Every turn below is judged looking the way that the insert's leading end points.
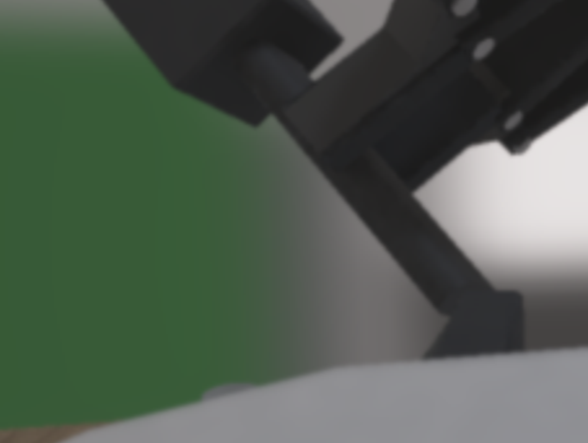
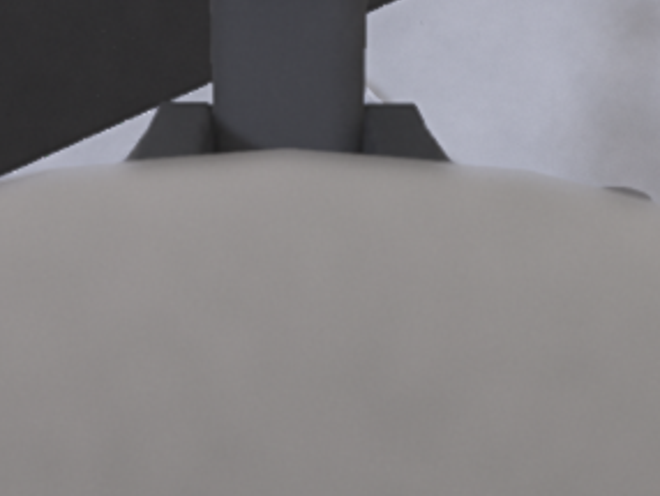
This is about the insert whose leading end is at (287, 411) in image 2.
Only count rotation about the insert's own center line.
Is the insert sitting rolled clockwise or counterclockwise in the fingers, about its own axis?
Clockwise
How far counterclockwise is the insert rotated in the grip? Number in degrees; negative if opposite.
-11
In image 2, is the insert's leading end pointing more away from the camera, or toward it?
Away
